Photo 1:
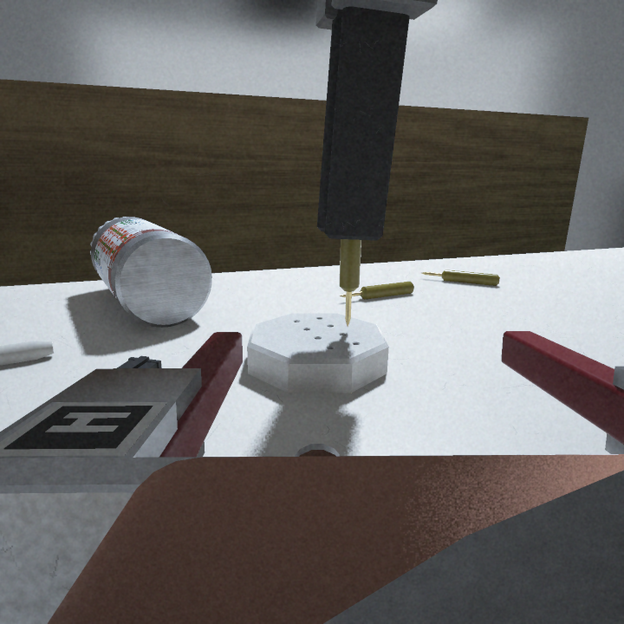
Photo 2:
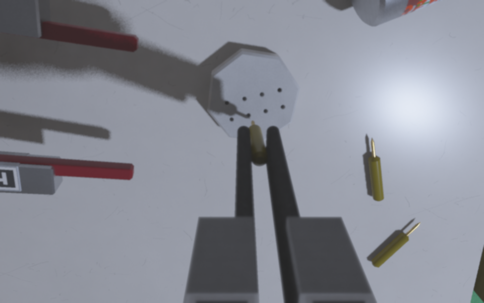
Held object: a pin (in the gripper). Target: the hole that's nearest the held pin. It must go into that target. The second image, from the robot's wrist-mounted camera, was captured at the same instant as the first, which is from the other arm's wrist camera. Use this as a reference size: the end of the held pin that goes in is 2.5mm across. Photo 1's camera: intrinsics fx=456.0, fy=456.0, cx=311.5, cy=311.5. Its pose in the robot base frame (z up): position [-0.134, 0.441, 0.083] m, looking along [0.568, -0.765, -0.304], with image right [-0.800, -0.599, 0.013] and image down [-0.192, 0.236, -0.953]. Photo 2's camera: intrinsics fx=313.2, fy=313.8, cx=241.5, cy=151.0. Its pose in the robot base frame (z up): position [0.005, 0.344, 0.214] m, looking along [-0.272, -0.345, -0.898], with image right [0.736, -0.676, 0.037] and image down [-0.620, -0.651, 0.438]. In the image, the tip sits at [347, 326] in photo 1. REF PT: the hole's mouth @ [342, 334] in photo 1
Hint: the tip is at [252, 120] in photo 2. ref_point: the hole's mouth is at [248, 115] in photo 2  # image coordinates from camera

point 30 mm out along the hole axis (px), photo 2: [251, 132]
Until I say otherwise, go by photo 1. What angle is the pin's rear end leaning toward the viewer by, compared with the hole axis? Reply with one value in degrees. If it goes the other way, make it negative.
0
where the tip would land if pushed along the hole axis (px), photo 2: [252, 119]
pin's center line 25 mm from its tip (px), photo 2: [255, 135]
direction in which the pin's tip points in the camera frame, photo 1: [-0.01, 0.95, 0.30]
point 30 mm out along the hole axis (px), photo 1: [344, 266]
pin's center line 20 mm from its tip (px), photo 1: [349, 282]
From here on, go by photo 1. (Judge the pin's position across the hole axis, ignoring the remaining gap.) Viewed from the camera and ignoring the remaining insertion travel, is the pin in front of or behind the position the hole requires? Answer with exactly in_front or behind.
behind
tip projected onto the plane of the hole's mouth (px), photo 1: [347, 331]
